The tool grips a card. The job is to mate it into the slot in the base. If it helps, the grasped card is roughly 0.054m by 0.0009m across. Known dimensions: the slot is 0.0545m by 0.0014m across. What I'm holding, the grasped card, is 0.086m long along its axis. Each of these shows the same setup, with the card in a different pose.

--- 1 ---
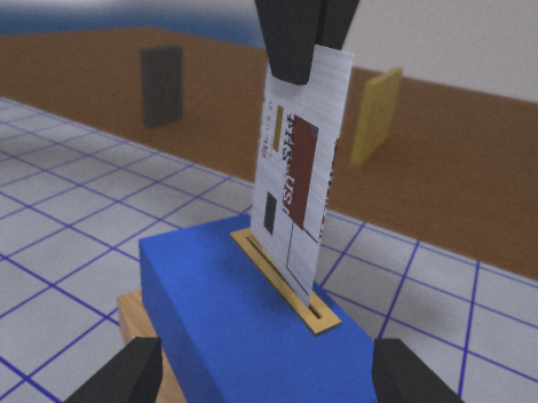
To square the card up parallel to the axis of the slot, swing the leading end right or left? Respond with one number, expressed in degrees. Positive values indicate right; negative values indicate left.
1

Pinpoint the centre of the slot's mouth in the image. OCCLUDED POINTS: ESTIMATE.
[278, 271]

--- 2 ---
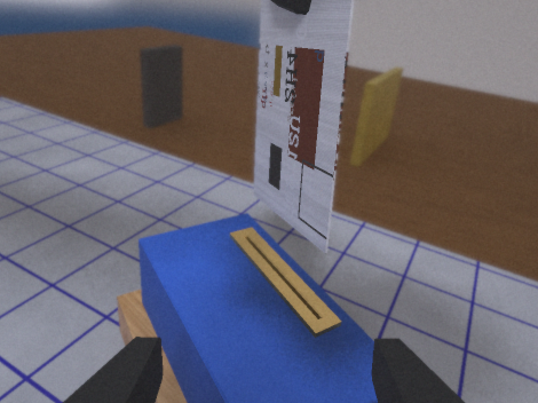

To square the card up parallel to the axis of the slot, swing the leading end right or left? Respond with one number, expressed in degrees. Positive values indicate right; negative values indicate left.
-3

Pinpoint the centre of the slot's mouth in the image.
[278, 271]

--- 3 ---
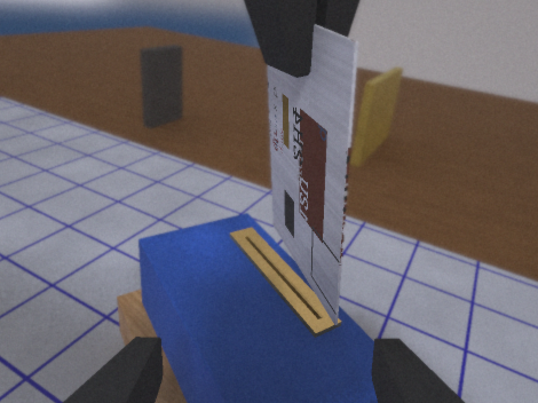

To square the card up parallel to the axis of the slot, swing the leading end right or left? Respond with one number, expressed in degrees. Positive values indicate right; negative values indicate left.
-6

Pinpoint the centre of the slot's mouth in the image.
[278, 271]

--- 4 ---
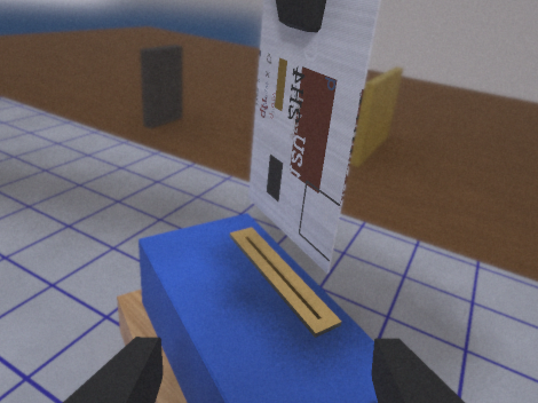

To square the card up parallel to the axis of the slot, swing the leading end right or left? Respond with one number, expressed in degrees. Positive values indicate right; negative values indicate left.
0

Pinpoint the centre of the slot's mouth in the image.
[278, 271]

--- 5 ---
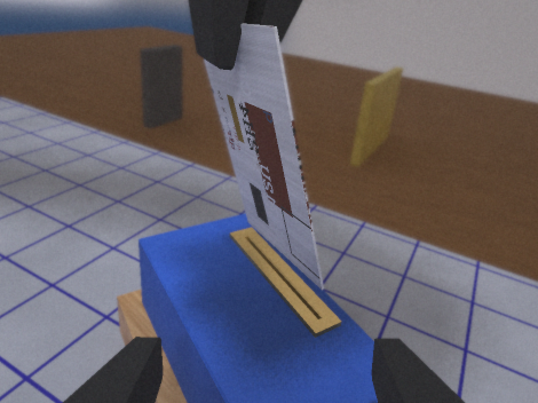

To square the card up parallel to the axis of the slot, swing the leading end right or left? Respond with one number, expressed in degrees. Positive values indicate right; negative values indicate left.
-16

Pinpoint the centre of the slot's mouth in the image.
[278, 271]

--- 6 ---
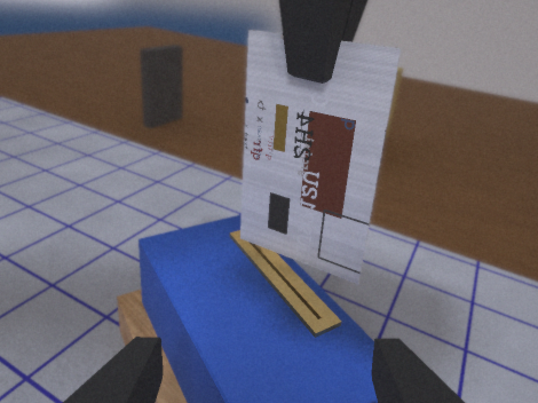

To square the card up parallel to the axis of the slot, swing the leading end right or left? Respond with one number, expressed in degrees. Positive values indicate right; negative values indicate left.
-2

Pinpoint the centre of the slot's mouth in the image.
[278, 271]

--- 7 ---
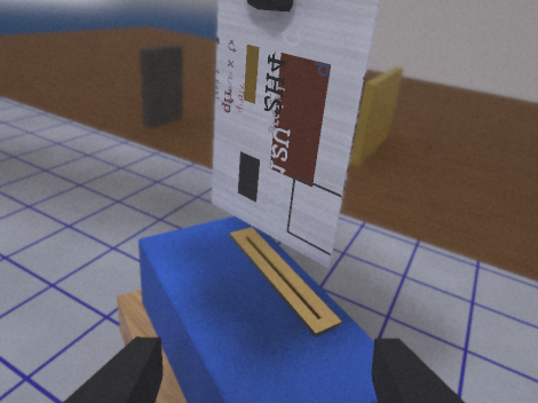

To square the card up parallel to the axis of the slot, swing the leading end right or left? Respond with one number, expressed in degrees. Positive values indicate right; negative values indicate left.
0

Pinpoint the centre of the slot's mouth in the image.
[278, 271]

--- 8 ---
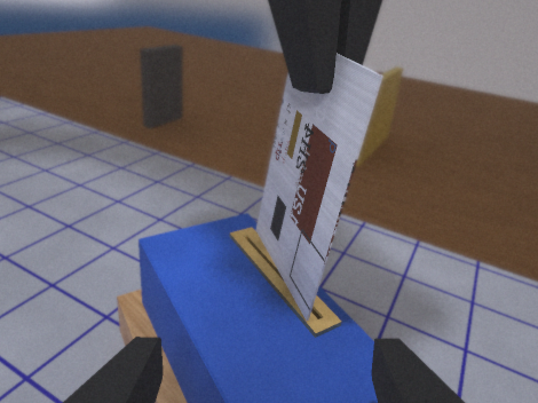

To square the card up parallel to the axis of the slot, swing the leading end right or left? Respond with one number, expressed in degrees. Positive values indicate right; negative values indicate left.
5

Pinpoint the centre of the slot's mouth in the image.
[278, 271]
